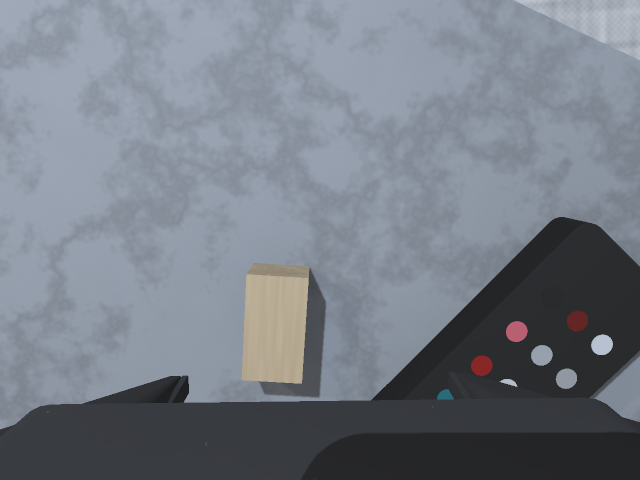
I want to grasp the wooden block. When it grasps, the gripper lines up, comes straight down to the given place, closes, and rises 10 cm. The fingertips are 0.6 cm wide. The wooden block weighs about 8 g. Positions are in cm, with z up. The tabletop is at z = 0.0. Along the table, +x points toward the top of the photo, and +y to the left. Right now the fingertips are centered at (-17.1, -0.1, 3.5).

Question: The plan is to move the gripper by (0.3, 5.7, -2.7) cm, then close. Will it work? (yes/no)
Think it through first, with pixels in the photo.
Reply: Open fingertips: (44, 341) and (265, 338)
Their height above the table: 0.8 cm
Way in: a finger hits the wooden block at (266, 342).
Answer: no
